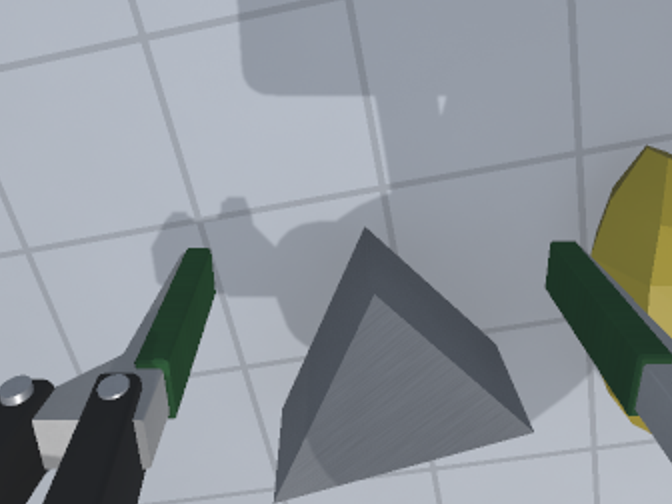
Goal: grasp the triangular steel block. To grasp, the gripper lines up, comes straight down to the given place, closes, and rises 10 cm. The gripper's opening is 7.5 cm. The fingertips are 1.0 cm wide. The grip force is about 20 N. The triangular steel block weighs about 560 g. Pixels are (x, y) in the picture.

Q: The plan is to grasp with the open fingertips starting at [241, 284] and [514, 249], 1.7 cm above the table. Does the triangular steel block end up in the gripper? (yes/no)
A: no
